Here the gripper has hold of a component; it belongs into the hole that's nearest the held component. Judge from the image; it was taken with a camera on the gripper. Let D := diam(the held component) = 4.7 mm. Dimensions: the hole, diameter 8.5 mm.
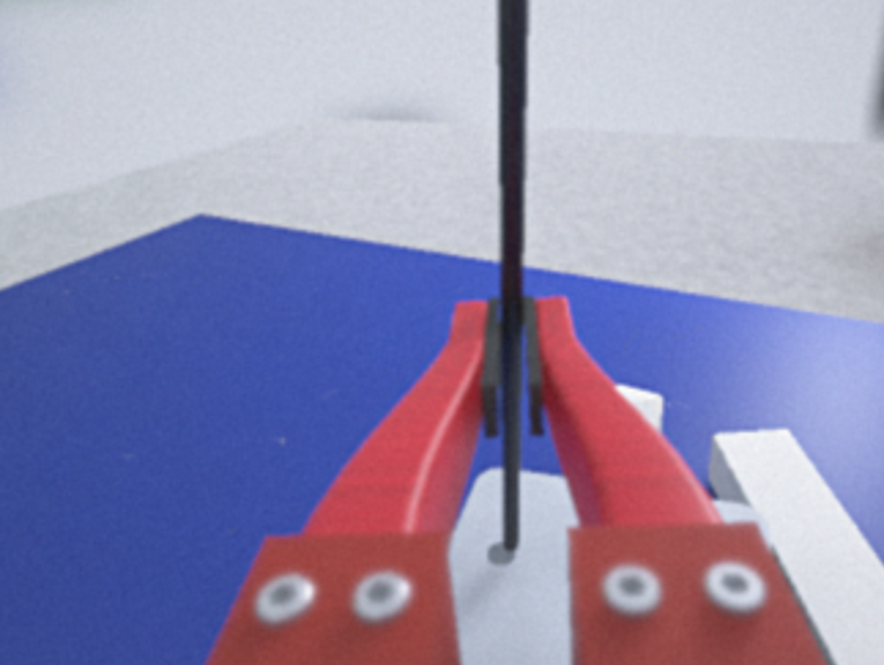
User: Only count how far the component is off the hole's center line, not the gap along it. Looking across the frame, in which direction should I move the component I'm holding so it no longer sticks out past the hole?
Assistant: To the left.
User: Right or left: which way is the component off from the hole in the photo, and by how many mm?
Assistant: Right, 3 mm
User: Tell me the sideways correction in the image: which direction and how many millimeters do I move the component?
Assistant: Left, 3 mm
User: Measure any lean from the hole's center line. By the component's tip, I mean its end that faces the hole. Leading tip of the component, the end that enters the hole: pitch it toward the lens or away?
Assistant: Toward the lens
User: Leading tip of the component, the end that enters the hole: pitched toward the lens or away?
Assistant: Away
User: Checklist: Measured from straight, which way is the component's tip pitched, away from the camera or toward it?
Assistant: The tip is pitched 14° away from the camera.
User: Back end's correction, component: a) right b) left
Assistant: b
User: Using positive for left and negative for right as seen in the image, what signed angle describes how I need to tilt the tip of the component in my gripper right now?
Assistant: -2°
